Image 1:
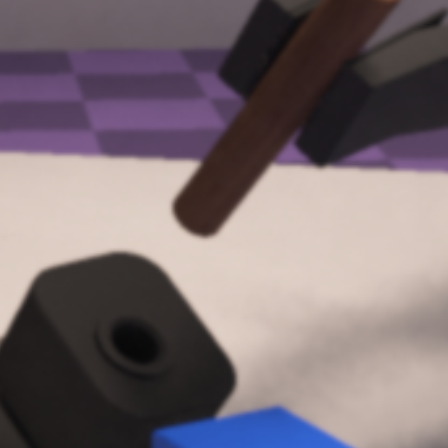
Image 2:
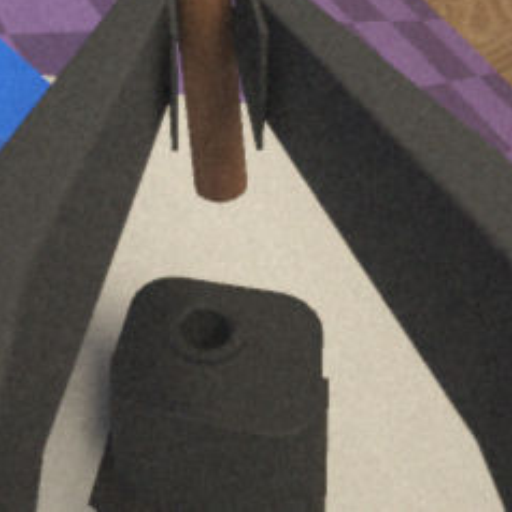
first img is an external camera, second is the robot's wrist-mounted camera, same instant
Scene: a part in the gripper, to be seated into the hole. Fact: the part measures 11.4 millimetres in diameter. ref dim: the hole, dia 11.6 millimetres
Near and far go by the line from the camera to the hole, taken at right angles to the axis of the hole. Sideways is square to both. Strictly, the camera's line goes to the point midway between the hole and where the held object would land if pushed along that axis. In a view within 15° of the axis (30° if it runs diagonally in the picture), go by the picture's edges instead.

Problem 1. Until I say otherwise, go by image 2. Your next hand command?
Swing the part's back end 5° right, pivoting on its tip. Move the part 3.0 mm left and 0.7 mm to the near side. Then slide it straight in.
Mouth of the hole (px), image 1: [137, 340]
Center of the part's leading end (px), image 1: [194, 217]
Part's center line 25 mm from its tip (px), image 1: [255, 138]
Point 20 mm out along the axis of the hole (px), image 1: [173, 280]
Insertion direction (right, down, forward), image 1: [-0.35, 0.57, 0.74]
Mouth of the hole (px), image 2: [205, 325]
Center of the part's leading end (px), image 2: [221, 187]
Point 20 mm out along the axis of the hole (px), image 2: [206, 253]
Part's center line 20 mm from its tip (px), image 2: [213, 105]
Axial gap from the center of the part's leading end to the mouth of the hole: 36.9 mm
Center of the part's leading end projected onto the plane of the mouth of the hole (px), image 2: [219, 323]
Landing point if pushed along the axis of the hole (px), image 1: [126, 332]
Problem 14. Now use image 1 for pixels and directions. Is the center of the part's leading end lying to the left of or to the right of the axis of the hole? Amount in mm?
Left, 3.1 mm
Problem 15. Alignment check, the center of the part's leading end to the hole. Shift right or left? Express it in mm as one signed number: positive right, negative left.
3.1
